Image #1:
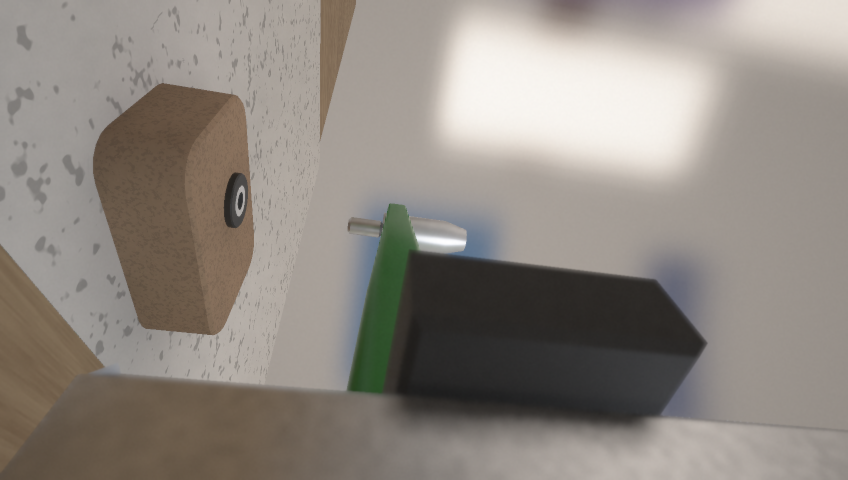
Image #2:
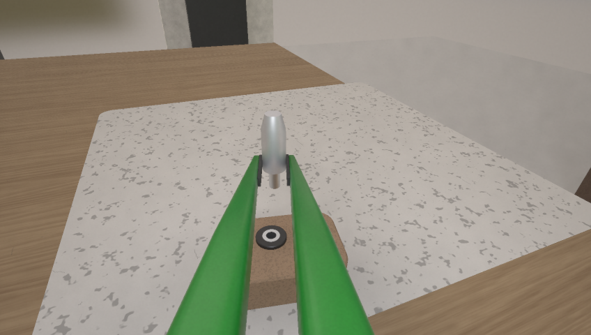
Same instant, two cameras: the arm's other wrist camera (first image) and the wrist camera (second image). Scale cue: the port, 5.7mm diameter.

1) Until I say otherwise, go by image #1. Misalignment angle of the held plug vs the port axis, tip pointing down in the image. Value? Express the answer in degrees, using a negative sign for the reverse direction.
0
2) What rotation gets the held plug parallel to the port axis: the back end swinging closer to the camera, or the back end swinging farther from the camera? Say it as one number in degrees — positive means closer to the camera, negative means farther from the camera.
0
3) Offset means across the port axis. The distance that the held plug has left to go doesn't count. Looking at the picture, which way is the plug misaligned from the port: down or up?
Down
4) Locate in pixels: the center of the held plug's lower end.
(348, 225)
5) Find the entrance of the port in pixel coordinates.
(240, 201)
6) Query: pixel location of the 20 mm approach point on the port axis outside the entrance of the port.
(305, 209)
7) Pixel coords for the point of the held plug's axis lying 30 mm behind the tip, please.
(439, 237)
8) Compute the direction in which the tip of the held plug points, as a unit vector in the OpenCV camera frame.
[-0.98, -0.13, -0.13]
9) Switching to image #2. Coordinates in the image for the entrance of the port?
(271, 235)
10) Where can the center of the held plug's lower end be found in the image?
(274, 186)
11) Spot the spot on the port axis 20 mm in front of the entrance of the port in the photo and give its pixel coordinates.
(270, 207)
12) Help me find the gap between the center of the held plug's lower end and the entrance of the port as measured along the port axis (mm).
34.0 mm
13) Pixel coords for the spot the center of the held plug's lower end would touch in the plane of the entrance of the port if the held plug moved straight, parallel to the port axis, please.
(276, 237)
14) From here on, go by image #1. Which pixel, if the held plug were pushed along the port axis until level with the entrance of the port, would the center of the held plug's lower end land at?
(239, 210)
